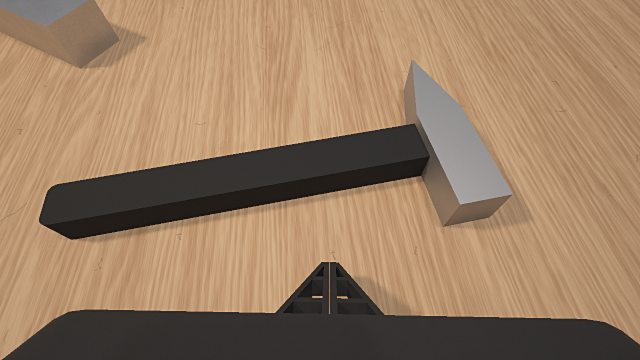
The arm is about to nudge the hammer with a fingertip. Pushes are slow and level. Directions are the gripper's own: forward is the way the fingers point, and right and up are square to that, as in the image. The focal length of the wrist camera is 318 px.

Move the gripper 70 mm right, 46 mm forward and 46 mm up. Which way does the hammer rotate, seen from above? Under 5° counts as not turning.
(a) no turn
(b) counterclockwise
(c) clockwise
b

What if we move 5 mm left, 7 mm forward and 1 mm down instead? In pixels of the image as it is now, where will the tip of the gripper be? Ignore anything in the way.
(316, 261)

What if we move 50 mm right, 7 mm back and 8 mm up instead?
(471, 258)
